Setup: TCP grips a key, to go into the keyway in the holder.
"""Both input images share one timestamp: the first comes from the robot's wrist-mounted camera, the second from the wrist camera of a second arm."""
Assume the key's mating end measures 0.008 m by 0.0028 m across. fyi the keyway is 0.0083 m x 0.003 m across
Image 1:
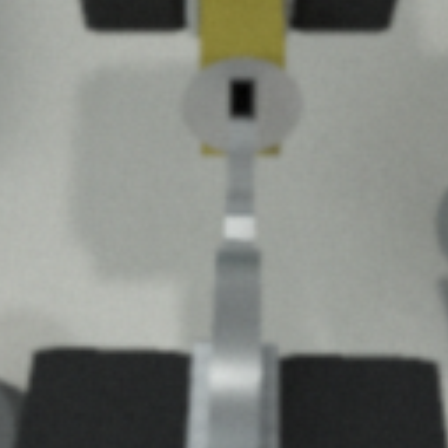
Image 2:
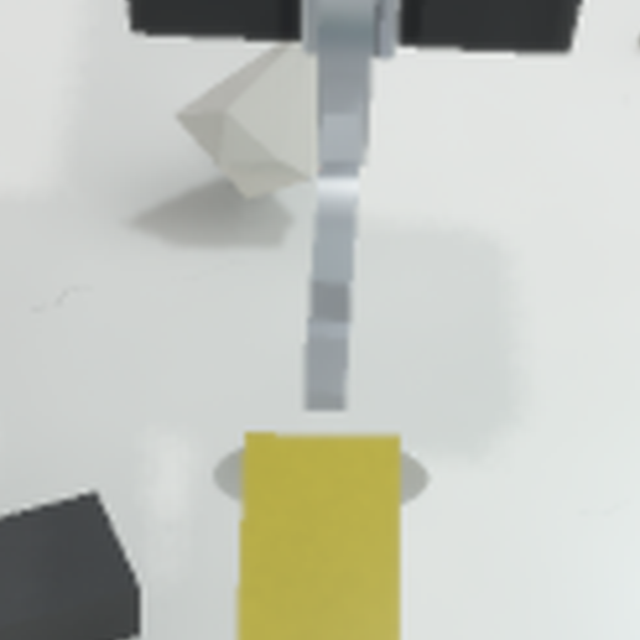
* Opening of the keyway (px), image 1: [242, 107]
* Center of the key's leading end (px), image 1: [242, 125]
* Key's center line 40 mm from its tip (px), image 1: [233, 444]
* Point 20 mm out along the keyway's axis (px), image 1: [246, 231]
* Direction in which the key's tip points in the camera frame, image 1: [0.03, -0.75, 0.66]
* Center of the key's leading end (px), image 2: [324, 402]
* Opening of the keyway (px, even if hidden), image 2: [321, 479]
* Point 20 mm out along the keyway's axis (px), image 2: [326, 213]
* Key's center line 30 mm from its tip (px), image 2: [348, 38]
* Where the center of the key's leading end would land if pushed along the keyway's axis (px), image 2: [322, 471]
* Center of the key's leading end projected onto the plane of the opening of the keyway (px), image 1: [241, 97]
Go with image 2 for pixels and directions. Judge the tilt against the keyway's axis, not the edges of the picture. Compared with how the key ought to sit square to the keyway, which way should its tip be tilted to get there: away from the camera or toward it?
Away from the camera
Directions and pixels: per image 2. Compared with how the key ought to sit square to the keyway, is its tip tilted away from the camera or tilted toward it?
Toward it
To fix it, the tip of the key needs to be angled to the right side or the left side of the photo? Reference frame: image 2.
It needs to be angled to the right side.
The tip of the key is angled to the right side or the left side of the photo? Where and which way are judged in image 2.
It is angled to the left side.
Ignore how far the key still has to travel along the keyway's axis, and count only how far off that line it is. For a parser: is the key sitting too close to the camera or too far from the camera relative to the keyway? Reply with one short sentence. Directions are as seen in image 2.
It is too close to the camera.
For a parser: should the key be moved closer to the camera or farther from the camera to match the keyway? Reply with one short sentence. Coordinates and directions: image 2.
It should be moved farther from the camera.
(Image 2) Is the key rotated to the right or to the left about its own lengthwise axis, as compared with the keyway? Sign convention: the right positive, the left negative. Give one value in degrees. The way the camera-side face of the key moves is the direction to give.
0
